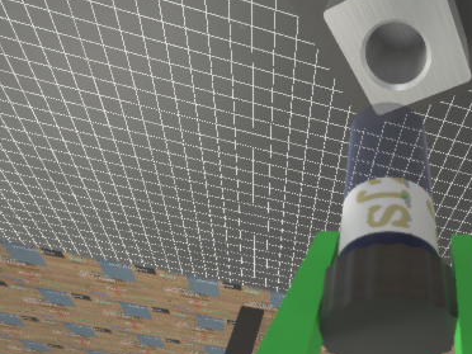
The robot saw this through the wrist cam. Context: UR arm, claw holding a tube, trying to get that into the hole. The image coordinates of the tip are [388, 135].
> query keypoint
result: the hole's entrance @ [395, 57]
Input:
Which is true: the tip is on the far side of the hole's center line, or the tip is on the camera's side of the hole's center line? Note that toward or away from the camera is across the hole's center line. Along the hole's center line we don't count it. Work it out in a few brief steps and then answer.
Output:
Tip at [388, 135], hole at [395, 57]
Gap along the axis ≈ 57.3 mm
Pushed straight in, it lands at [396, 63]
Its miss has a component of 5.8 px away from the camera
Scale that way ≈ 2.11 px/mm
Offset = 5.8 / 2.11 = 2.7 mm
Final answer: Far side
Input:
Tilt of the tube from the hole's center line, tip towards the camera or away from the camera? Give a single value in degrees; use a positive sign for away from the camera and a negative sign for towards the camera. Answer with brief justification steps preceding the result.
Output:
If it were straight, the tube would be seen about 35° from end-on
It's seen about 34° from end-on
Its rear end leans 35 - 34 = 1° towards the camera, so its tip points away from the camera
Final answer: 1
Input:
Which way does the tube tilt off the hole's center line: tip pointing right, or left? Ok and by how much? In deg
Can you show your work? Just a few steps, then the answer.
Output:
Tip at [388, 135]
50 mm back along its center line: [388, 231]
If it were straight, that would be at [376, 233]
The difference has a component of 11.5 px right
At about 3.31 px/mm, that's 11.5 / 3.31 = 3.5 mm
Its rear end leans asin(3.5 / 50) = 4° that way, so its tip points left
Final answer: Left, 4°
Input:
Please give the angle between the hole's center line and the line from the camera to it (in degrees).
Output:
25°
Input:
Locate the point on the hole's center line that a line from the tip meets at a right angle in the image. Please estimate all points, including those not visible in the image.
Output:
[387, 128]
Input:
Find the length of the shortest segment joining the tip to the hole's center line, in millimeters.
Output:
2.8 mm
